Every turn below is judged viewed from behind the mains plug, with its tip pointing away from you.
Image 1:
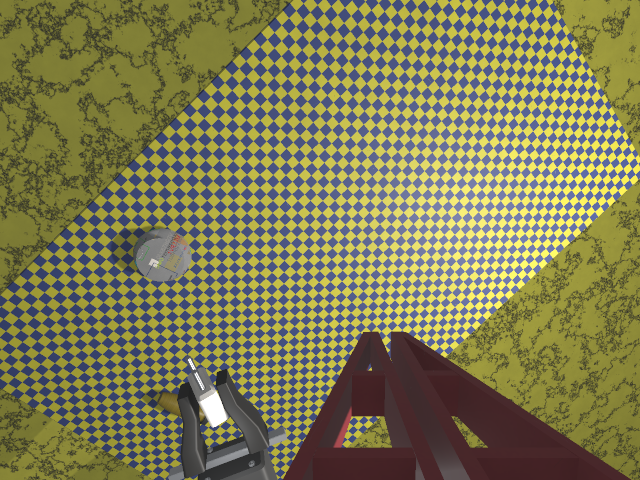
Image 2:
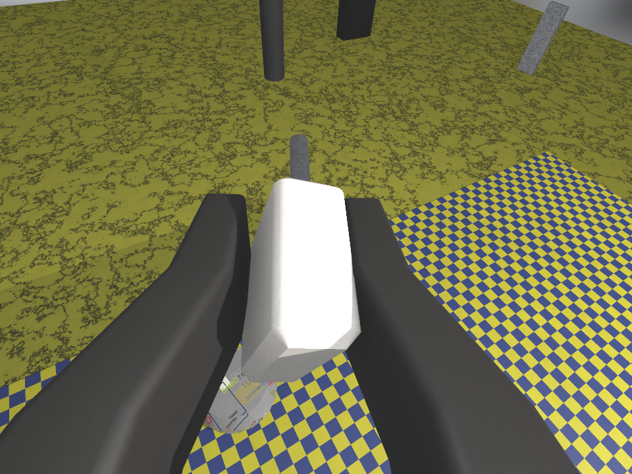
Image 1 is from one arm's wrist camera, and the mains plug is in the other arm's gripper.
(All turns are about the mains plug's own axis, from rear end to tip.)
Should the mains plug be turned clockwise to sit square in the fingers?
no
